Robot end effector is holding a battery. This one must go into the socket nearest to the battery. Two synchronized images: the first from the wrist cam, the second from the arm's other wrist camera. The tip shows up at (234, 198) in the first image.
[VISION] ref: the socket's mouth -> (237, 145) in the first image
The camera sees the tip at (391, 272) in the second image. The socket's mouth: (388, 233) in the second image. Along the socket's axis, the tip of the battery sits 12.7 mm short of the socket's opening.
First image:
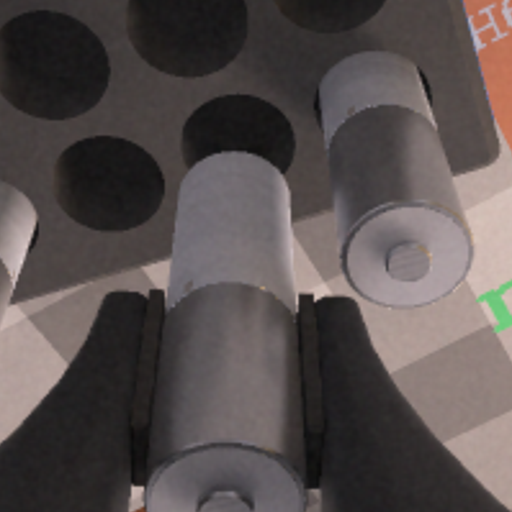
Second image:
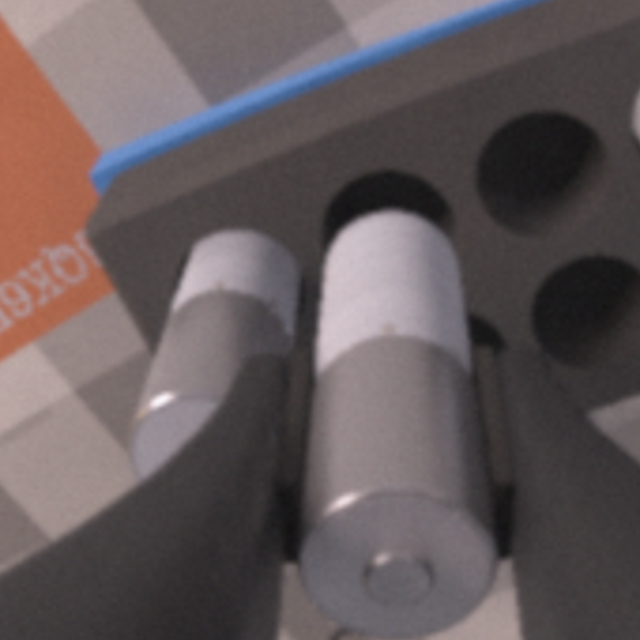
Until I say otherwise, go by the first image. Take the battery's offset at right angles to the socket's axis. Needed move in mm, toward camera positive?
0.7 mm
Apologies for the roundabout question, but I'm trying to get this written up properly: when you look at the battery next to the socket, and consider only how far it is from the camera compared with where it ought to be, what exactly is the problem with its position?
It's too far from the camera
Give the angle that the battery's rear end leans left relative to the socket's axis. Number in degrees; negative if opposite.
0
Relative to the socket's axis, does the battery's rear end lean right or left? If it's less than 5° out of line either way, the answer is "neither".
neither
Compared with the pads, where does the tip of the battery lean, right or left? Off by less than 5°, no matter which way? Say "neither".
neither
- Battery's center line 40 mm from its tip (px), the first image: (227, 419)
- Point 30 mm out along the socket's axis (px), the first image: (233, 272)
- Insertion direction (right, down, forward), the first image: [-0.02, -0.49, 0.87]
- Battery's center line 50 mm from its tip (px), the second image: (398, 571)
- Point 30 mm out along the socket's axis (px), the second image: (391, 355)
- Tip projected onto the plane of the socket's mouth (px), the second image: (390, 227)
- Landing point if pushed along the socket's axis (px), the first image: (235, 150)
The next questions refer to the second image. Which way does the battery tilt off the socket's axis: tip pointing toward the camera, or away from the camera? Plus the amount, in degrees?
0°
